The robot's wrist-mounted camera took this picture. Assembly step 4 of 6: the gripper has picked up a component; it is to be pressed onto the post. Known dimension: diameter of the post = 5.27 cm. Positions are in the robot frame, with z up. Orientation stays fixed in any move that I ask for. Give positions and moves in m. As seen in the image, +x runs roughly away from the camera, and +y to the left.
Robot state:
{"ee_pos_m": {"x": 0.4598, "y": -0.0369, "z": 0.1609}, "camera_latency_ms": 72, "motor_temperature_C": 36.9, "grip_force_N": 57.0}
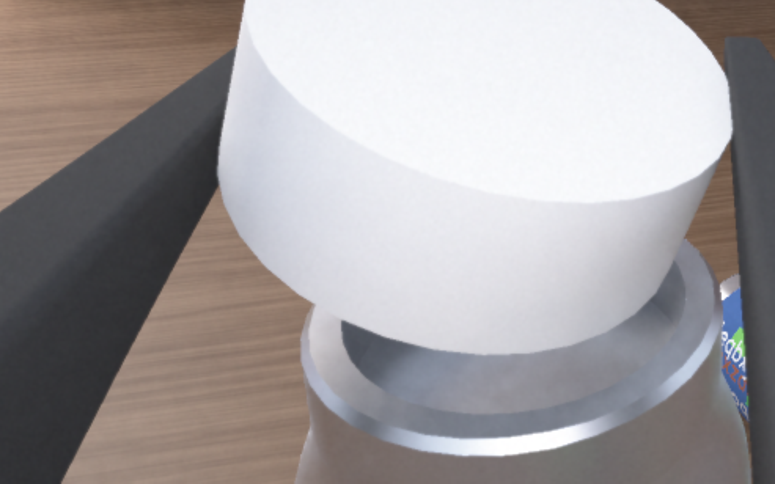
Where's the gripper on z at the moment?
0.1609 m
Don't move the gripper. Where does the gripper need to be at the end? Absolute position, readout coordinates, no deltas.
{"x": 0.4598, "y": -0.0369, "z": 0.1609}
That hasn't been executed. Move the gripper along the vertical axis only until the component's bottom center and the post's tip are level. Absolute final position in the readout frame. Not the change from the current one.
{"x": 0.4598, "y": -0.0369, "z": 0.1468}
